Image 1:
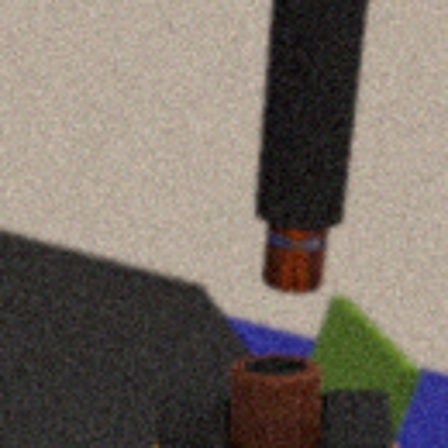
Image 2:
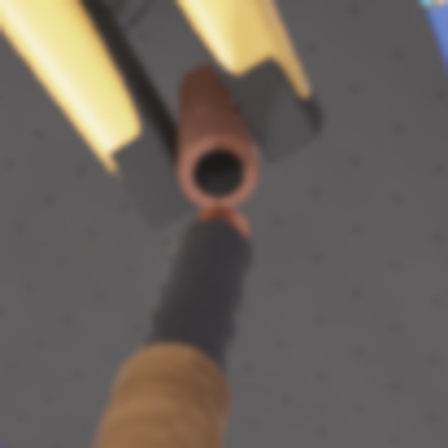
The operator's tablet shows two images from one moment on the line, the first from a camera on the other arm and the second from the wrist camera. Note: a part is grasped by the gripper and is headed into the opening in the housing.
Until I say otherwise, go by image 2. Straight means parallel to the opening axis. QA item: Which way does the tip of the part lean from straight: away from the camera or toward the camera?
The tip leans 4.7° away from the camera.
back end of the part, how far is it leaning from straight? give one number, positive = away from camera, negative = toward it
-4.7°
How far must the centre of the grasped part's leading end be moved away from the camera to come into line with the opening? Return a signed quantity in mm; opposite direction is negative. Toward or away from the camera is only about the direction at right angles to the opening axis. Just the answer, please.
-3.4
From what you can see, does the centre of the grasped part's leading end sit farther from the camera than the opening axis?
Yes
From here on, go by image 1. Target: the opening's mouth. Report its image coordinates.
(275, 365)
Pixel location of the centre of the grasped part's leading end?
(292, 282)
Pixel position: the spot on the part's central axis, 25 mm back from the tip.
(315, 44)
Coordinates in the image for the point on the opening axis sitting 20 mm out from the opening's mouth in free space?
(275, 177)
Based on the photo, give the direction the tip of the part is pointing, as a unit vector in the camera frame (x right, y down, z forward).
[-0.09, 0.87, 0.49]
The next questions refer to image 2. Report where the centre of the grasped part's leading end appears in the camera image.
(220, 229)
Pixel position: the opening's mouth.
(218, 173)
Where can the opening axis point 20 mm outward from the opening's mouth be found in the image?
(224, 249)
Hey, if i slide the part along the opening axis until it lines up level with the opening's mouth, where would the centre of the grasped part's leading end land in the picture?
(218, 198)
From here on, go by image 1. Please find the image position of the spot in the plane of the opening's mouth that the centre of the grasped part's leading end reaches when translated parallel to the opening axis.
(292, 357)
